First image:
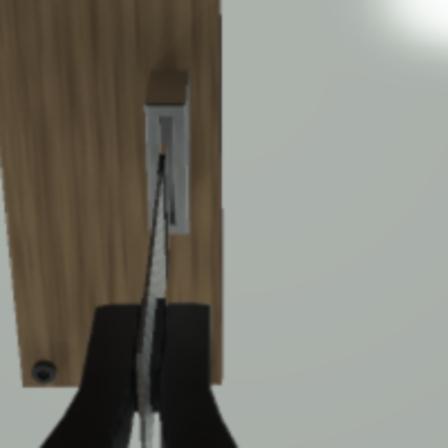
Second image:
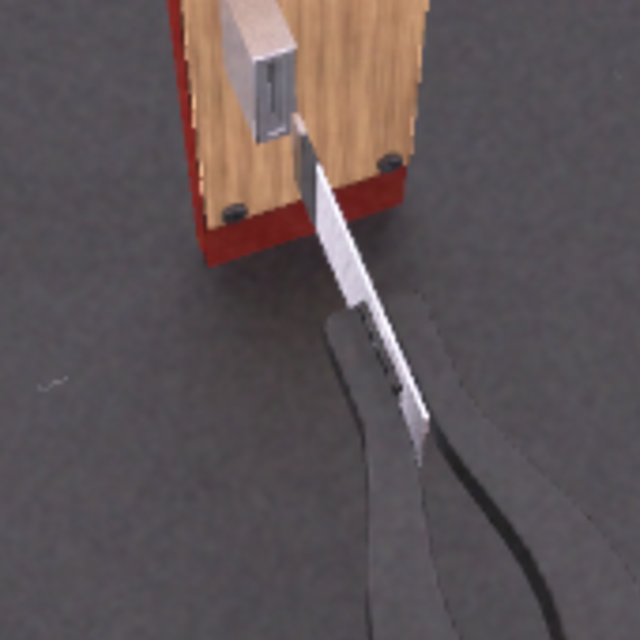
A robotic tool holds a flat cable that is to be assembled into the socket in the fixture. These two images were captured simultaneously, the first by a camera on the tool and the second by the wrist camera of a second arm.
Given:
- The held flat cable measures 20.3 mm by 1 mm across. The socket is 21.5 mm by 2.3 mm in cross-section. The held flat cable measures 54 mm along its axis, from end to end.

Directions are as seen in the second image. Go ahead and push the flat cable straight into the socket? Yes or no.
Yes. It's lined up and straight, so slide it straight in.

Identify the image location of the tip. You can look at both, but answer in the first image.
(165, 196)

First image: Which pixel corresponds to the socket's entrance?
(167, 171)

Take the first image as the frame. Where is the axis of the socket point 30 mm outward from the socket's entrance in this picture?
(158, 262)

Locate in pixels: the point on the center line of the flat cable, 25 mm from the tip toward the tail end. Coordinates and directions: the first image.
(157, 280)

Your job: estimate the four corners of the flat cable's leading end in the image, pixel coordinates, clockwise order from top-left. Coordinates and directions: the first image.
(160, 143), (166, 143), (169, 247), (163, 247)

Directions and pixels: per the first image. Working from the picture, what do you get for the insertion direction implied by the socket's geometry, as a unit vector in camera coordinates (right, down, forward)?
[-0.02, -0.35, 0.94]

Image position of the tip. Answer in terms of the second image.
(295, 146)

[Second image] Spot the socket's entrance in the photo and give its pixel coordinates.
(276, 98)

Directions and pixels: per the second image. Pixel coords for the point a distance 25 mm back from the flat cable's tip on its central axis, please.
(351, 276)

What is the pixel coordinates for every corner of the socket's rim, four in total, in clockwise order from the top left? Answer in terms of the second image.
(268, 65), (281, 60), (283, 130), (270, 134)

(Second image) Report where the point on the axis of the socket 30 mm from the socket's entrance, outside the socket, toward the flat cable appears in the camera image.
(341, 251)

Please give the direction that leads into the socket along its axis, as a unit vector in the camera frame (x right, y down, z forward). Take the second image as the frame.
[-0.33, -0.83, 0.45]

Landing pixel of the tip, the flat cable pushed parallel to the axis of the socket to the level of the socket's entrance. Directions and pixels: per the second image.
(275, 98)

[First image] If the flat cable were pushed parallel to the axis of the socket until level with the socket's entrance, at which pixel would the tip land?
(167, 171)
